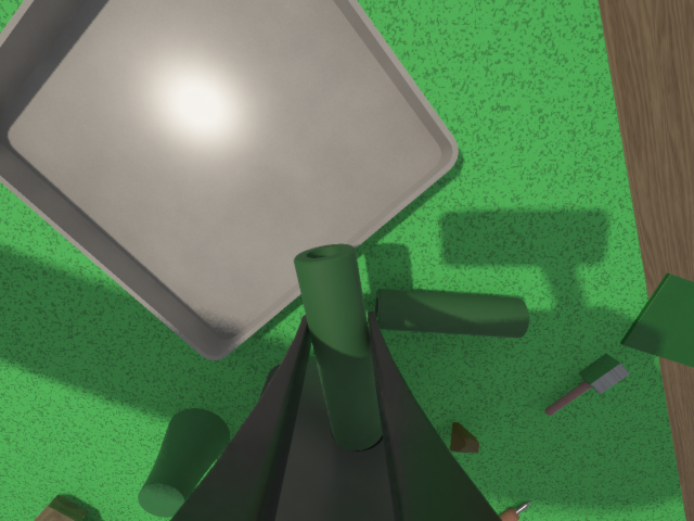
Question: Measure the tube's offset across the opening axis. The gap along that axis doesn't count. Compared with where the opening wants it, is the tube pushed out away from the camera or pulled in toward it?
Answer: Pulled in
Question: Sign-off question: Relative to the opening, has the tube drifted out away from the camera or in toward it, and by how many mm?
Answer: In toward the camera, 1.5 mm
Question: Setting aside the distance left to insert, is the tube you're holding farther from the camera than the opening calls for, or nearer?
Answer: Nearer
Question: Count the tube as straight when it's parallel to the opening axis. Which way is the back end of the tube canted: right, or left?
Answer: It's canted left.
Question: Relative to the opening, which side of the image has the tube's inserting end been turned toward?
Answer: Right
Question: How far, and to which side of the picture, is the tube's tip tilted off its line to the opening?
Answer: 5° to the right
